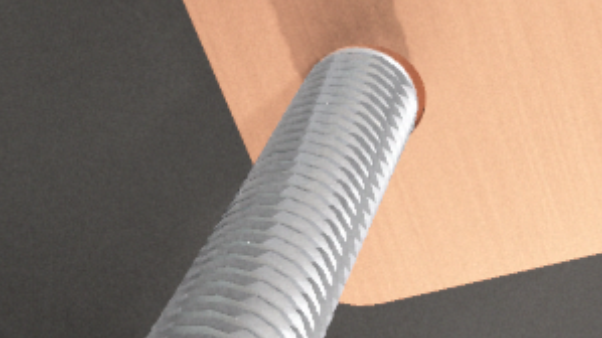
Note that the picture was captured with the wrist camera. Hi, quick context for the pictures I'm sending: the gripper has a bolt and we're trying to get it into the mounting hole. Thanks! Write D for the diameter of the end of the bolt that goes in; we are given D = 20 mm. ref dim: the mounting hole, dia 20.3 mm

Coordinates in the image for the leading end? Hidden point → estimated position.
x=362, y=98
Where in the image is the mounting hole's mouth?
x=366, y=98
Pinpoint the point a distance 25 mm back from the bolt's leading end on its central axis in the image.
x=328, y=164
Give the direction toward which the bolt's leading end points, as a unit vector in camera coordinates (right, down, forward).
[0.20, -0.43, 0.88]
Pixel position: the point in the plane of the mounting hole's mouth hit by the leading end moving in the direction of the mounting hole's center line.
x=362, y=94
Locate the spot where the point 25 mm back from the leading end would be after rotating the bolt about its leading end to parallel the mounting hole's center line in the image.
x=349, y=175
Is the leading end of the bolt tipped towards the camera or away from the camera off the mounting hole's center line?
away
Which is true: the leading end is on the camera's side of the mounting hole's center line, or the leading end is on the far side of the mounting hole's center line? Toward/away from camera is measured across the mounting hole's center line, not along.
camera's side
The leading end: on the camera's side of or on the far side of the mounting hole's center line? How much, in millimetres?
camera's side, 0.6 mm
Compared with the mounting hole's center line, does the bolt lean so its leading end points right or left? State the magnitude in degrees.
right, 8.0°
